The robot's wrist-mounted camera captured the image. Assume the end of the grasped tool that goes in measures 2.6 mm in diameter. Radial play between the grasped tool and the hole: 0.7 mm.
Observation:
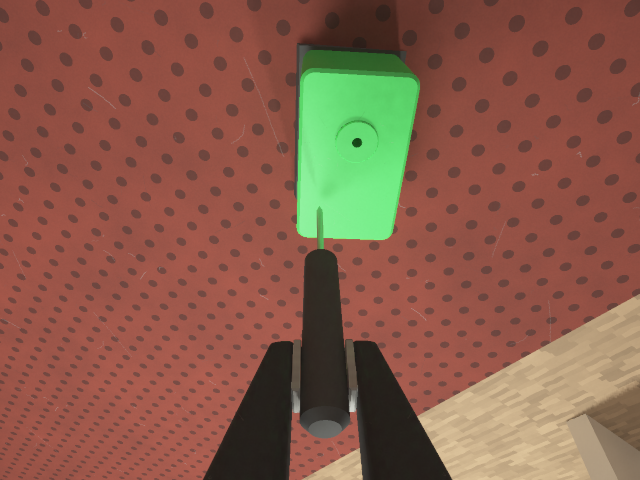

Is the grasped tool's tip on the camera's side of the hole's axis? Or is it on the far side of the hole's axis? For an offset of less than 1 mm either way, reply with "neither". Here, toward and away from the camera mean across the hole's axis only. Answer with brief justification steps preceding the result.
Tip at x=319, y=206, hole at x=357, y=142
Gap along the axis ≈ 2.9 mm
Pushed straight in, it lands at x=319, y=203
Its miss has a component of 55.0 px away from the camera
Scale that way ≈ 2.24 px/mm
Offset = 55.0 / 2.24 = 24.6 mm
So: Far side
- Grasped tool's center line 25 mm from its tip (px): x=320, y=240
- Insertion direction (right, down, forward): [-0.01, -0.57, 0.82]
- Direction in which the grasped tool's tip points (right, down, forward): [-0.01, -0.57, 0.82]
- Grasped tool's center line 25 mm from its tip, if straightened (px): x=320, y=240
